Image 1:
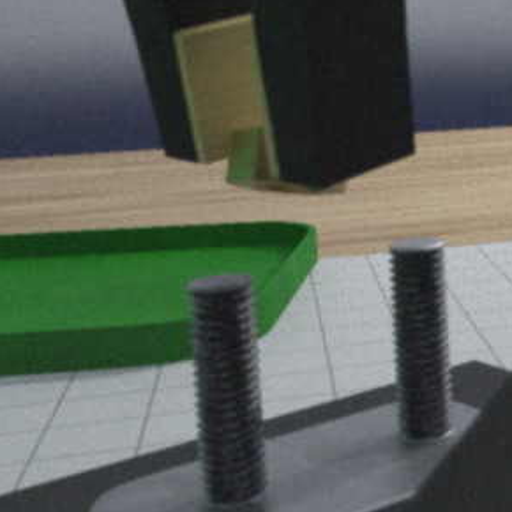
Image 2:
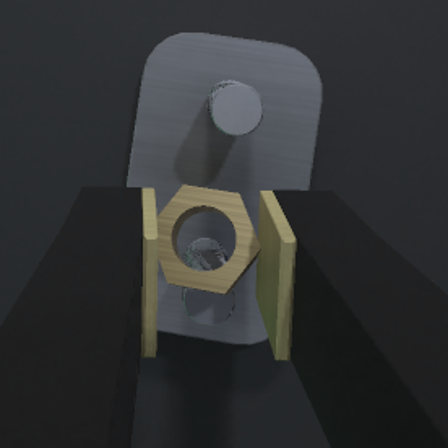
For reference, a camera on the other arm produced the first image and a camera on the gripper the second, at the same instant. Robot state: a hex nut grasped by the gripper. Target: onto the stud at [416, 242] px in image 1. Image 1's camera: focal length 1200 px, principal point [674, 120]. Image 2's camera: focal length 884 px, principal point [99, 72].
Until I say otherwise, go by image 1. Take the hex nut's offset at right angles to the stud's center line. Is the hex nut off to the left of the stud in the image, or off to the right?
It's off to the left.

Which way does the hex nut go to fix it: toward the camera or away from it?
Away from the camera, 9 mm.

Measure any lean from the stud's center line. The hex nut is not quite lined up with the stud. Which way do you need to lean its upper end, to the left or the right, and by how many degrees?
To the left, 9°

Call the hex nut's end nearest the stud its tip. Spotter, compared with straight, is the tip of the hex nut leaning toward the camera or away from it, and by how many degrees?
Toward the camera, 14°

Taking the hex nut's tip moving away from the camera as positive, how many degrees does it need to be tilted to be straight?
14°

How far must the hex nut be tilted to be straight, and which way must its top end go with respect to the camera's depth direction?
14 degrees, top end toward the camera
